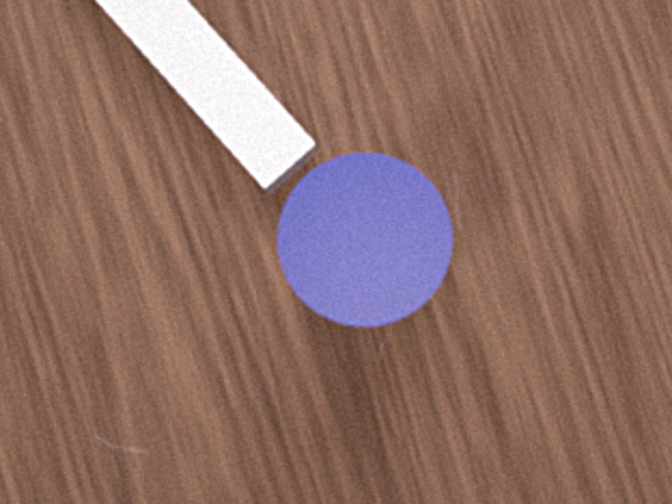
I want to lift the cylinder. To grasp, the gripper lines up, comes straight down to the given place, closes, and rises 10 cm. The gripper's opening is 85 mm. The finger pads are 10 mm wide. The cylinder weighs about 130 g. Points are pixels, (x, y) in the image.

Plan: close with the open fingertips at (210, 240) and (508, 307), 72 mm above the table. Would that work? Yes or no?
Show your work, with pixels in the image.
Way in: clear.
The fingers overlap it by 24 mm from their tips.
Width at the pads: 42 mm
Once gripped, the pads press on it about 5° from head-on.
Weight: about 130 g
Center of mass: (370, 256), 7 mm horizontally from the middle of where it's gripped
The pads can hold that.
Answer: Yes
